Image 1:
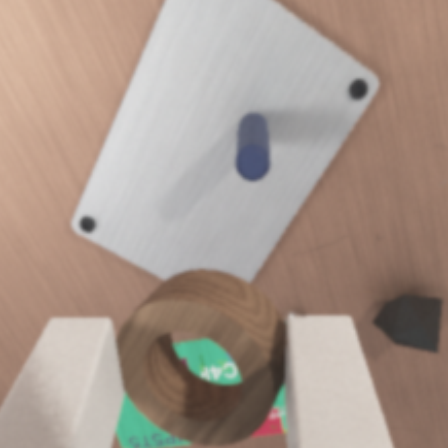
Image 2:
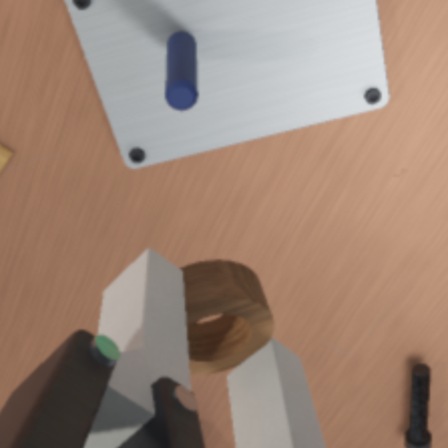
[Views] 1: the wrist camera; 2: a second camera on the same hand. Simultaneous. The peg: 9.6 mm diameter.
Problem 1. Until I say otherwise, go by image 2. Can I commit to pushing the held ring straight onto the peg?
Not yet. Tilt the held ring's tail end 12° left and 13° to the near side, pivoting on its leading end. Move the held ring 5 mm left and 3 mm to the near side. Then slide it straight on.
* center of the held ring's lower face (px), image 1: (216, 342)
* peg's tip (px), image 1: (252, 165)
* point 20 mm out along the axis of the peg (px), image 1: (252, 190)
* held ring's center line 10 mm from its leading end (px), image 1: (192, 377)
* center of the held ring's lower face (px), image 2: (203, 299)
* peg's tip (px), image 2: (181, 97)
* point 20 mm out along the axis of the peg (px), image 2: (181, 131)
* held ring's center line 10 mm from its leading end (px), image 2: (214, 337)
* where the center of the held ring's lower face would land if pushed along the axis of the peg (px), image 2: (197, 108)
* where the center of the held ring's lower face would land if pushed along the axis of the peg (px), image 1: (232, 168)
